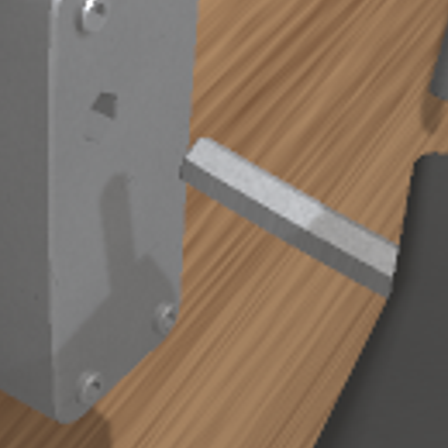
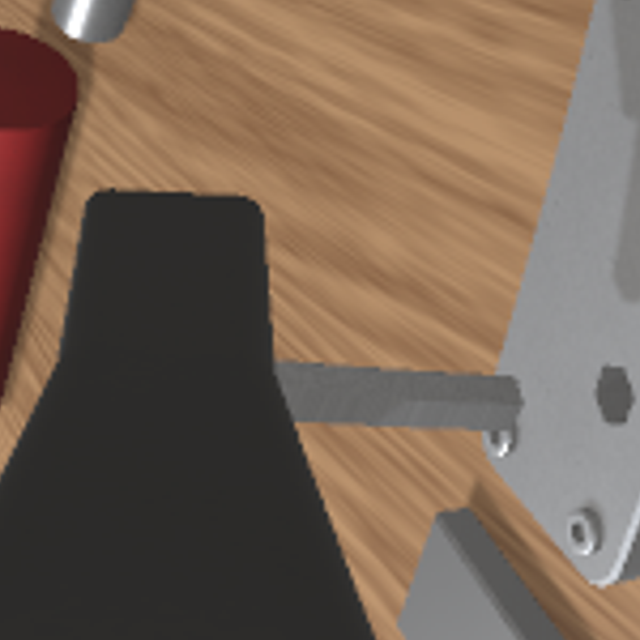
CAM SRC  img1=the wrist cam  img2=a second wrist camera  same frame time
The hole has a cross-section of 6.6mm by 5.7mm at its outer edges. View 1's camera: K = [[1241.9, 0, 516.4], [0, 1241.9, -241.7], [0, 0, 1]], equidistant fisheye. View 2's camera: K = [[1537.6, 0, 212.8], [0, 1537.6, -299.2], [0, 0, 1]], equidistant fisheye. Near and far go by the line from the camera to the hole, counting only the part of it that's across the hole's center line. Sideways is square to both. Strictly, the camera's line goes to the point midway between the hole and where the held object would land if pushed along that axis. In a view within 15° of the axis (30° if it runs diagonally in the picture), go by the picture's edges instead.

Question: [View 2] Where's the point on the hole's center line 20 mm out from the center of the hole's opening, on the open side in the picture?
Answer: (429, 419)
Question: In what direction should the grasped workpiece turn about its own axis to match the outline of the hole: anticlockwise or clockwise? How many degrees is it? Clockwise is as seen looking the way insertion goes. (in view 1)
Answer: 0°
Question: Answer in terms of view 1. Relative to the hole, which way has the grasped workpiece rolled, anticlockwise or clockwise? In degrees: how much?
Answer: 0°
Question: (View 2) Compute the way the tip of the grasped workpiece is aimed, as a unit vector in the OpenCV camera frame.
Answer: [0.89, 0.27, 0.38]
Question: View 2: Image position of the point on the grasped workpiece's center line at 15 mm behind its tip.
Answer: (367, 396)
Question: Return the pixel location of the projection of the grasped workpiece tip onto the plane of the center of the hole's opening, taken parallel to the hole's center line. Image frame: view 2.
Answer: (612, 388)
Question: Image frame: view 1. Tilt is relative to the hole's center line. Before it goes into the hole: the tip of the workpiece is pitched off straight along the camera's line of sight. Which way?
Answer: Toward the lens
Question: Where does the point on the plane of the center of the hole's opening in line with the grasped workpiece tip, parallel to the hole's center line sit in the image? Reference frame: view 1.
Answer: (103, 118)
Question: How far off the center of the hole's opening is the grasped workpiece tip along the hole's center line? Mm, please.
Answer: 11.8 mm
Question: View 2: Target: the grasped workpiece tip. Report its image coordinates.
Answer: (506, 402)
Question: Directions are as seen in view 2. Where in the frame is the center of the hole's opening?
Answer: (614, 395)
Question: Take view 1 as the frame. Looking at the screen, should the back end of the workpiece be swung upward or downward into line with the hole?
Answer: upward
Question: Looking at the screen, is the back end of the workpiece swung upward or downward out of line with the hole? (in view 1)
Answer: downward
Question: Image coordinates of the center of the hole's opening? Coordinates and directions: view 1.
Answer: (100, 117)
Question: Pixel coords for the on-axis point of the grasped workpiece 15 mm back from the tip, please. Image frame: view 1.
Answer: (312, 227)
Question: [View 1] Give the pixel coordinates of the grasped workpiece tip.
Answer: (192, 157)
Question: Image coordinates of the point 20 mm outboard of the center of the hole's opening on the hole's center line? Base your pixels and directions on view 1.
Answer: (257, 183)
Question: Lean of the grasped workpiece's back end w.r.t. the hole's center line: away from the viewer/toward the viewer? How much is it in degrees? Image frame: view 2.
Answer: 7° toward
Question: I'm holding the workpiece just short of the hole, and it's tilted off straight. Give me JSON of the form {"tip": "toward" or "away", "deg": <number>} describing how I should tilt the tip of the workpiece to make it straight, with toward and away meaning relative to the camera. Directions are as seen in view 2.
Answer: {"tip": "toward", "deg": 7}
